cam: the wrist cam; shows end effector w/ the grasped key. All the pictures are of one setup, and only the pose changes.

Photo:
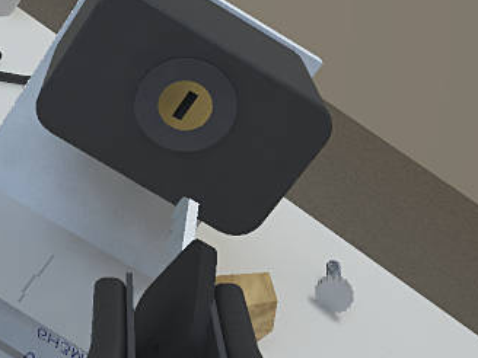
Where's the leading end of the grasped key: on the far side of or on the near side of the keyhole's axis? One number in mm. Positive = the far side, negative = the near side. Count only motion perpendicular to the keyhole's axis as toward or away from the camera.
1.9
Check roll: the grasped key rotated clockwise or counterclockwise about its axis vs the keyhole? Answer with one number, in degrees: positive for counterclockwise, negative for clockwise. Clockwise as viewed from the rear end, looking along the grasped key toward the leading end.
1
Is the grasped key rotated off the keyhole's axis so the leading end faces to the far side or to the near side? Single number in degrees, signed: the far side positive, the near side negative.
-11
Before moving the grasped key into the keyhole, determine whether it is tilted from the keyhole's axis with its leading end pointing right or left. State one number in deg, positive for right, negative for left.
8
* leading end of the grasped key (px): (185, 202)
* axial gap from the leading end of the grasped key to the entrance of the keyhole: 45.2 mm

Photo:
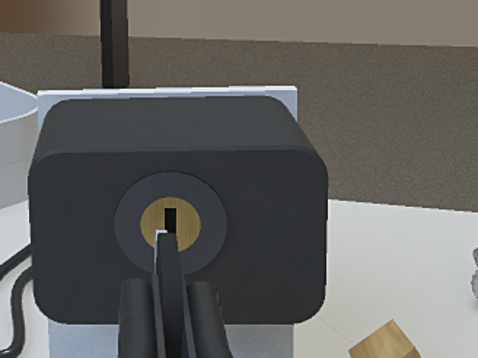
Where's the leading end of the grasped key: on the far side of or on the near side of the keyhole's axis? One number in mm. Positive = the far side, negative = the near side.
-5.6
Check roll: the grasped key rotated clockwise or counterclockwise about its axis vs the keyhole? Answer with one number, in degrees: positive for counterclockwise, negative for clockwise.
-3
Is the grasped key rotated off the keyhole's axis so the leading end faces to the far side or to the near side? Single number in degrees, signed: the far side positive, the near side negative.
1
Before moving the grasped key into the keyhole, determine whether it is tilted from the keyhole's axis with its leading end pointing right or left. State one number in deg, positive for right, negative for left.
0
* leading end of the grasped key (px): (159, 241)
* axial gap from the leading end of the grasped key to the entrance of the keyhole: 18.6 mm
